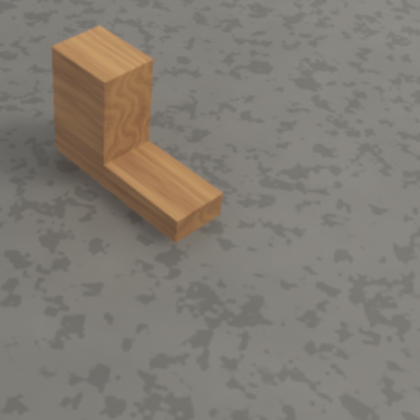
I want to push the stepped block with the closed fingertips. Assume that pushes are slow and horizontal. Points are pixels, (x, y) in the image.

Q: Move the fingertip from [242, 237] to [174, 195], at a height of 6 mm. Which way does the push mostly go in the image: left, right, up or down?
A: left

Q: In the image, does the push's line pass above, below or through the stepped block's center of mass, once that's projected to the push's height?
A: Through it

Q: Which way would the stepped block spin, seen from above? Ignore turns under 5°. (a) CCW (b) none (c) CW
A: b
